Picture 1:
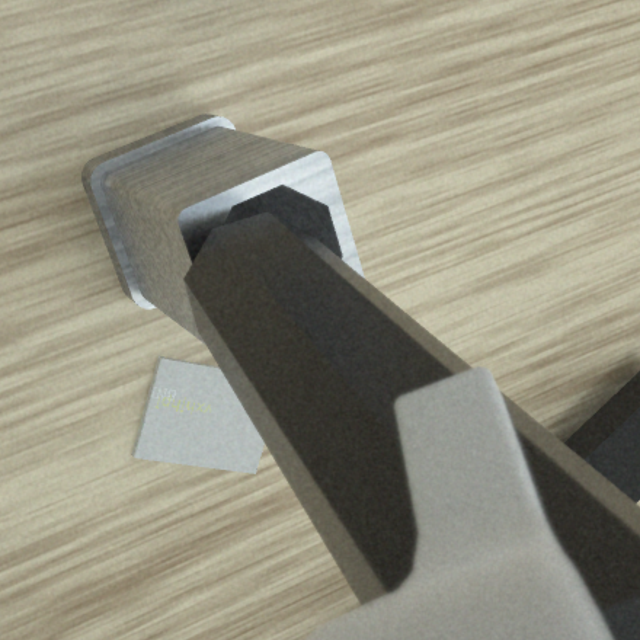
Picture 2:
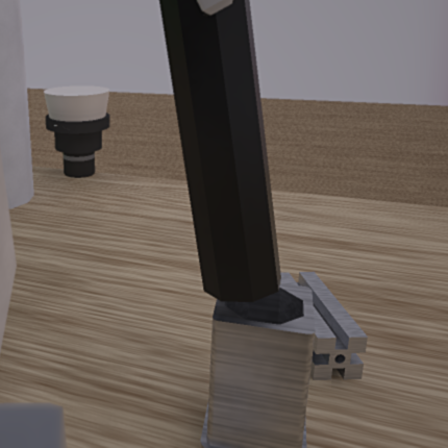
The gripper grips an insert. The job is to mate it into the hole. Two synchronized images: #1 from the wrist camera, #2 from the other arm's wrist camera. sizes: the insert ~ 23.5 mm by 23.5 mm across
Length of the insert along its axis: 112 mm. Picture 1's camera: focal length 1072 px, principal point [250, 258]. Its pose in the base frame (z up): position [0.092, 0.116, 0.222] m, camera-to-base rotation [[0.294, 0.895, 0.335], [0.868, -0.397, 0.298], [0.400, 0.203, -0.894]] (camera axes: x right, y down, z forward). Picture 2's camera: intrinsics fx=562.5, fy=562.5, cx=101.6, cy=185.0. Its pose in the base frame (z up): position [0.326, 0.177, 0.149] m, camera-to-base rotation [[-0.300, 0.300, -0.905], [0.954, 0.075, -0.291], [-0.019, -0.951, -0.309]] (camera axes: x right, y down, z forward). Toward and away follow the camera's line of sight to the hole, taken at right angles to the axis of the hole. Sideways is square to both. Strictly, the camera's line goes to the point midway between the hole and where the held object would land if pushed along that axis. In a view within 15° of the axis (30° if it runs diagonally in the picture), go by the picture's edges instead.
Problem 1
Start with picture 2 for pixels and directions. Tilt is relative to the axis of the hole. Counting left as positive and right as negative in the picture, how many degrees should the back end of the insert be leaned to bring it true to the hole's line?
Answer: -10°

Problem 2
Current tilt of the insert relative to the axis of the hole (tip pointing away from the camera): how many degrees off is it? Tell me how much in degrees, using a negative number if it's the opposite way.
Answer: 0
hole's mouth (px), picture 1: [277, 258]
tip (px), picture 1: [256, 284]
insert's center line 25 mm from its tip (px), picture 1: [298, 333]
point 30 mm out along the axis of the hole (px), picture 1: [361, 298]
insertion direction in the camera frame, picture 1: [-0.40, -0.20, 0.89]
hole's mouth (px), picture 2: [264, 302]
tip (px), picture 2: [242, 284]
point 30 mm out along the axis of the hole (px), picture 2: [270, 216]
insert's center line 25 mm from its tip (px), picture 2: [232, 212]
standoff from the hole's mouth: 6.0 mm
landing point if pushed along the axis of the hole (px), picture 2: [241, 300]
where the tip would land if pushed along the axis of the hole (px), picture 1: [242, 276]

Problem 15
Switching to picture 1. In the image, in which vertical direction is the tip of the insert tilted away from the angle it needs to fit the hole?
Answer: Up

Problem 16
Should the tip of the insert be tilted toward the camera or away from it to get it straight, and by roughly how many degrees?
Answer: Toward the camera, 7°
